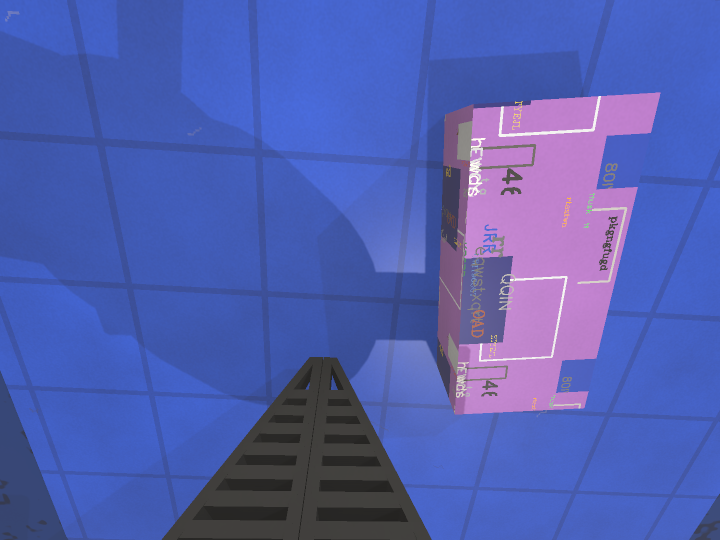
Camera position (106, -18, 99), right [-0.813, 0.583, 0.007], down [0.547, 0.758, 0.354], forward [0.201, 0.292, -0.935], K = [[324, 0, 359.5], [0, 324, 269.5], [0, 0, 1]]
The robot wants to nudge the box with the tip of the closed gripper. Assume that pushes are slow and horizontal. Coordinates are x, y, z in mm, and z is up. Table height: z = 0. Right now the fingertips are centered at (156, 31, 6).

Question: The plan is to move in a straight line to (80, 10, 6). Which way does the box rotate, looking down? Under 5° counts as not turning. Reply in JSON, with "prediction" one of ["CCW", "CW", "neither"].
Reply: {"prediction": "CW"}
